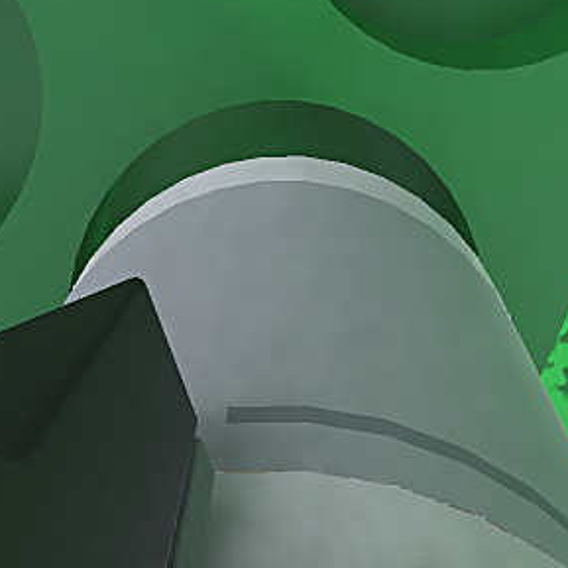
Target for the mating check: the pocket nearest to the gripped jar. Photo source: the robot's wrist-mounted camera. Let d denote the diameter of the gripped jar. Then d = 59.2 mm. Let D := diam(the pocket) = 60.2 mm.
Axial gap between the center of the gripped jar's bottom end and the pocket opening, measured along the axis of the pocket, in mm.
13.5 mm
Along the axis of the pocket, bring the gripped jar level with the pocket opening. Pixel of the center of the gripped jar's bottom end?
[286, 330]
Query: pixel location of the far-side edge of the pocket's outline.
[267, 528]
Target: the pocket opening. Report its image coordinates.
[278, 311]
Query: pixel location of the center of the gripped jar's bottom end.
[284, 387]
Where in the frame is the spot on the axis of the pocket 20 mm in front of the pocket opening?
[272, 399]
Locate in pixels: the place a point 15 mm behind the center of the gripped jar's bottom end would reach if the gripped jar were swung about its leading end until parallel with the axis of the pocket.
[281, 473]
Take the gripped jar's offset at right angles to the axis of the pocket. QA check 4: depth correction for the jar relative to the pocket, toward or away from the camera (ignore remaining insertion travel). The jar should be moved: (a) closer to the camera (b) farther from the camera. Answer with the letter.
a
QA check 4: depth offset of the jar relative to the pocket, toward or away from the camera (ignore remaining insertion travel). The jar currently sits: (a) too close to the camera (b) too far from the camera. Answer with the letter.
b
